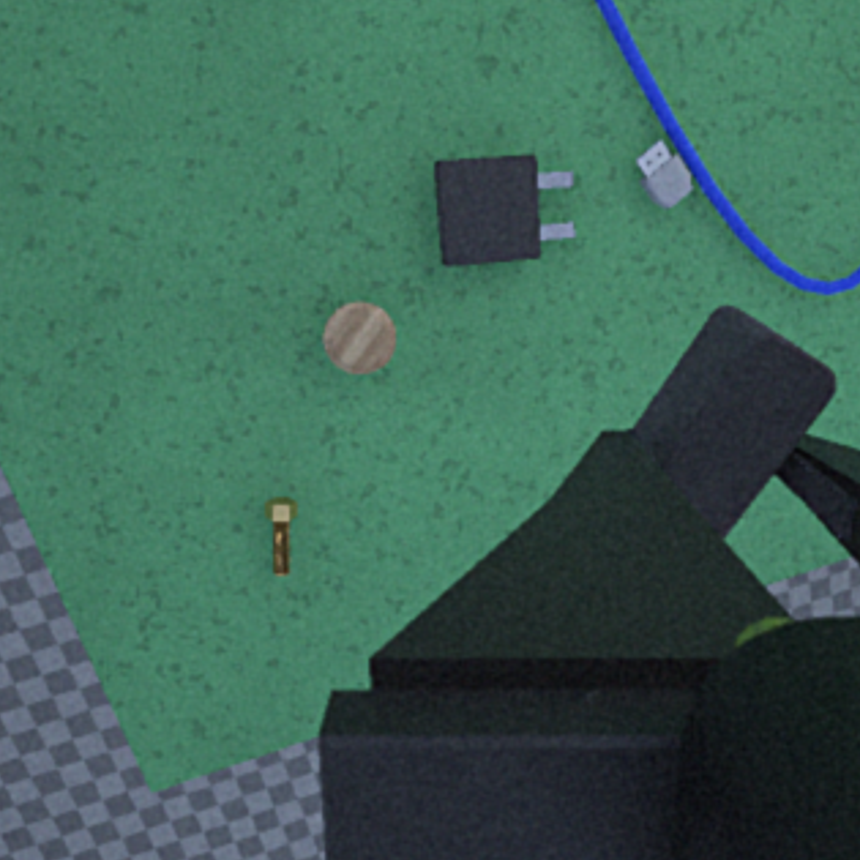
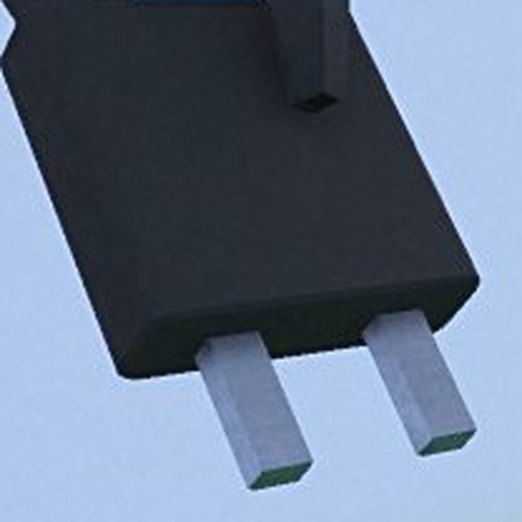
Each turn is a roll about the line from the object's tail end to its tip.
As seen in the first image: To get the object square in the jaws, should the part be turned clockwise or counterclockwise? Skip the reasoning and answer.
counterclockwise

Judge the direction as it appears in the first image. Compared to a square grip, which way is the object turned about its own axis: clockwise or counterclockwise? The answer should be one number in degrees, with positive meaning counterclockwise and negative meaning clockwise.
-31

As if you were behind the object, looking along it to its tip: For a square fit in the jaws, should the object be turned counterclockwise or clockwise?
counterclockwise

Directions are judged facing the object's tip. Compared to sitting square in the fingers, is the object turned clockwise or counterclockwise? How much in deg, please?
31° counterclockwise
